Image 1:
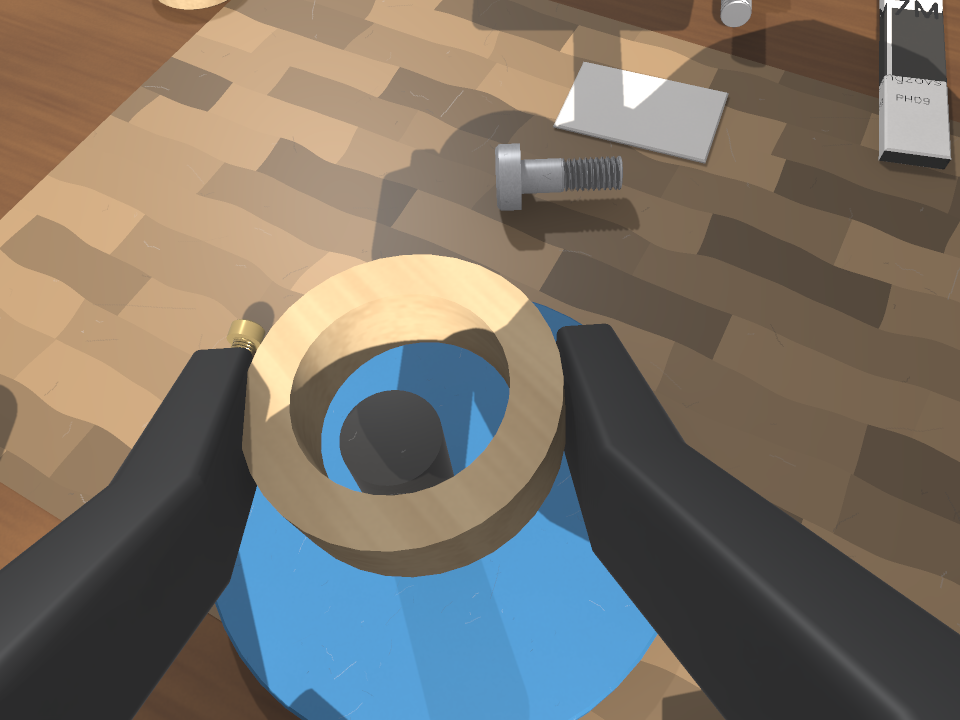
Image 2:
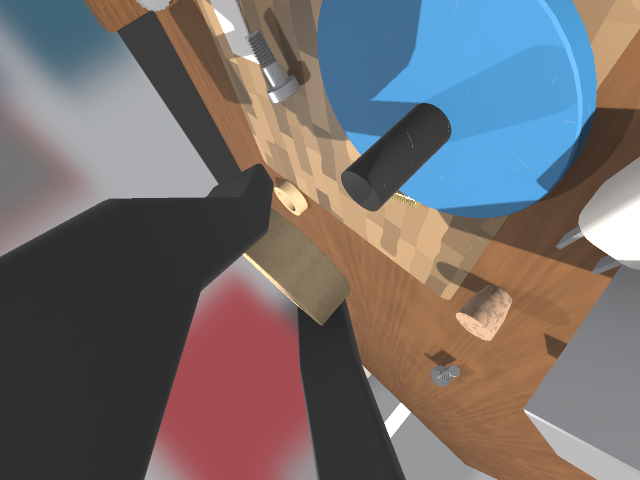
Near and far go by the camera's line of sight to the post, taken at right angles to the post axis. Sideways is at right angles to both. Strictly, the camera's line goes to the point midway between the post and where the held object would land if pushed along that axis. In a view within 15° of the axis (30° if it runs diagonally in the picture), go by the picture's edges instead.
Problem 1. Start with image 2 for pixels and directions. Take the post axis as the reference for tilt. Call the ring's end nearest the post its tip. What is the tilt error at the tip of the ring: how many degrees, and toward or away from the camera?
2° toward the camera
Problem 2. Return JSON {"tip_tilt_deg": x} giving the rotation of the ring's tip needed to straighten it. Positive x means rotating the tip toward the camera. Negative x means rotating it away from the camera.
{"tip_tilt_deg": -2}
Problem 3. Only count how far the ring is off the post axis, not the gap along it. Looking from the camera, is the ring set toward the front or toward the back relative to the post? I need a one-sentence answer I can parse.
It is set toward the front.
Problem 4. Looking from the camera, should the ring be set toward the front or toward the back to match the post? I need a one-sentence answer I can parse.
It should be set toward the back.
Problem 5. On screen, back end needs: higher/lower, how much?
Higher, 3°
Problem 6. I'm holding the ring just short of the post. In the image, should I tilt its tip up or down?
Down
